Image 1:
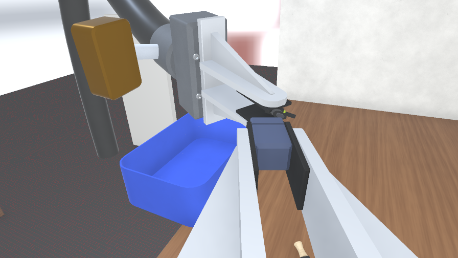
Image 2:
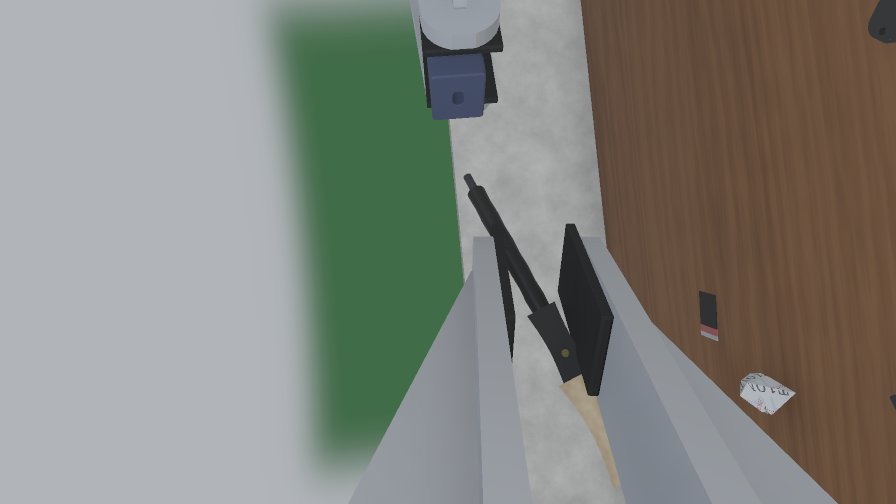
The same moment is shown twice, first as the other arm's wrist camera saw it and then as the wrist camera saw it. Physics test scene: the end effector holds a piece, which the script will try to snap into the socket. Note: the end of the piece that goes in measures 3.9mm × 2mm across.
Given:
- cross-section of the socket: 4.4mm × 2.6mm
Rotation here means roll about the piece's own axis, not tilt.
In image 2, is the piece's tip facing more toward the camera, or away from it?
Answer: away
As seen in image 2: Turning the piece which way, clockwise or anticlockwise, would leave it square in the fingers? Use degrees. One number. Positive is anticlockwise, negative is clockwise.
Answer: -16
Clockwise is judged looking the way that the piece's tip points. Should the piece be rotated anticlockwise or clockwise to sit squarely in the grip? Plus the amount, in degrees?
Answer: 16° clockwise
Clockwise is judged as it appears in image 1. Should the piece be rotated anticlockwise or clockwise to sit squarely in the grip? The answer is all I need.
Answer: anticlockwise
